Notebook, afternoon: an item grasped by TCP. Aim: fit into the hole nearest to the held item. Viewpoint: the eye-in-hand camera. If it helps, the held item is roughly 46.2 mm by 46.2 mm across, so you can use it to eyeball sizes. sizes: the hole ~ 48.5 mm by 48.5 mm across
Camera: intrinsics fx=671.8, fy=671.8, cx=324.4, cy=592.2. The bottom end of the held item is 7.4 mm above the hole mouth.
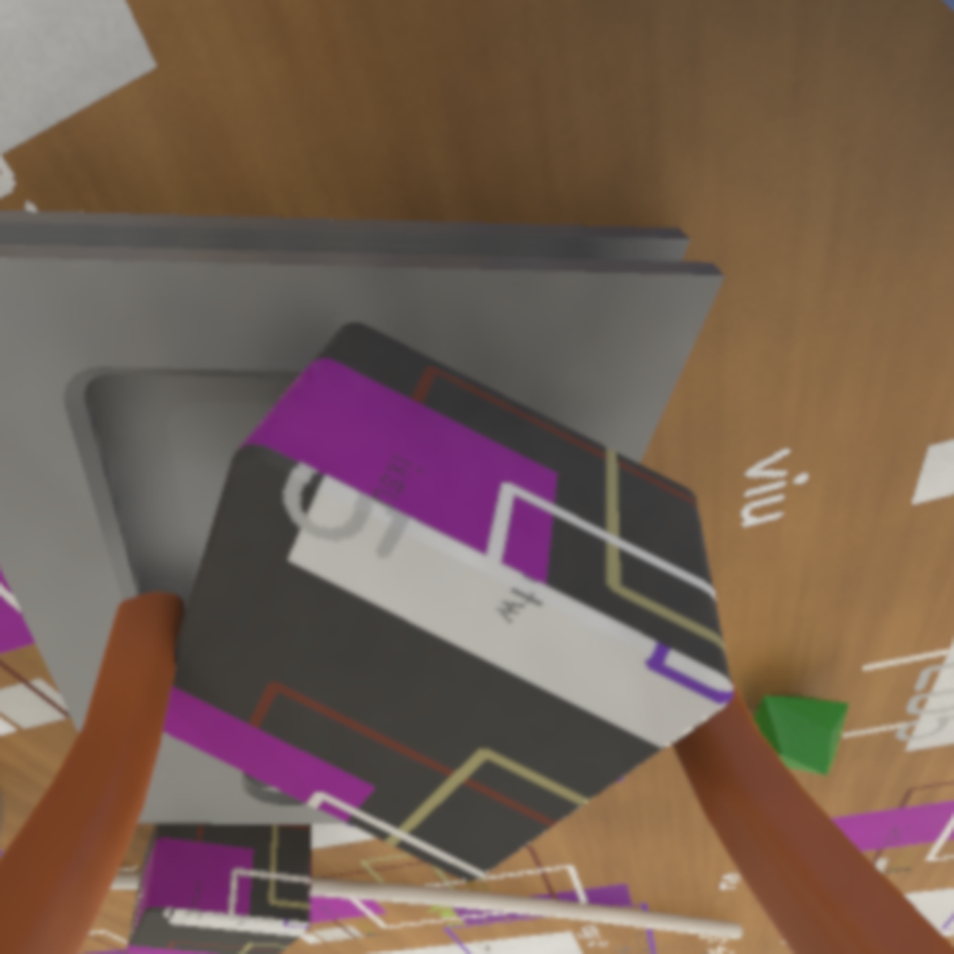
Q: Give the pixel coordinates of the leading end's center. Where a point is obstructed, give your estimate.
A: (436, 543)
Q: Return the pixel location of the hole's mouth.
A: (277, 531)
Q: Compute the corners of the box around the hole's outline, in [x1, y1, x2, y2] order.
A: [73, 381, 468, 635]
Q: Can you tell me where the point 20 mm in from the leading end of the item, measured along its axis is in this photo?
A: (405, 642)
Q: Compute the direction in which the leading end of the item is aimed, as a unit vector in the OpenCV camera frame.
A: [0.30, -0.62, 0.72]
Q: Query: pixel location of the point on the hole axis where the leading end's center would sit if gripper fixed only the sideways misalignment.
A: (274, 567)
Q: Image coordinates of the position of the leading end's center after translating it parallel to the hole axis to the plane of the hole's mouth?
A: (430, 508)
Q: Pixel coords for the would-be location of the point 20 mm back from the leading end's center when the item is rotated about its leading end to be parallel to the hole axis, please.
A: (455, 661)
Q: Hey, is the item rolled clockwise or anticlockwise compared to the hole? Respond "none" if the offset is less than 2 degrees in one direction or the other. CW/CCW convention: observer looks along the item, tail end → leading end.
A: Clockwise
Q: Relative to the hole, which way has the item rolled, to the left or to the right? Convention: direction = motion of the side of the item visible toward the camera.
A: Right
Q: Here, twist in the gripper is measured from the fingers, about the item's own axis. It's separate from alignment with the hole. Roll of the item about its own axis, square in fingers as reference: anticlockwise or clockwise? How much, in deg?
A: 19 degrees clockwise
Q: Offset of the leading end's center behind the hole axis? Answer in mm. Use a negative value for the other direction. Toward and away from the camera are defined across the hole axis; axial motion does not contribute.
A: -3.2
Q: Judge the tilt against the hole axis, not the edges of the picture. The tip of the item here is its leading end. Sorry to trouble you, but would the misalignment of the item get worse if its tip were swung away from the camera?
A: Yes
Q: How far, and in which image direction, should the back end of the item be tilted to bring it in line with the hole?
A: 17° to the right
